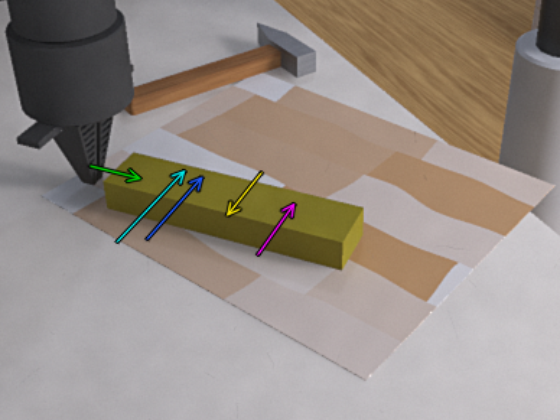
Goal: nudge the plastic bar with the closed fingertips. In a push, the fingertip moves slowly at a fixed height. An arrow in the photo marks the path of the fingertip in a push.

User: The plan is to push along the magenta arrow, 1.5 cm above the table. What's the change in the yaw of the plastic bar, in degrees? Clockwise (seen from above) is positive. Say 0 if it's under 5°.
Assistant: -26
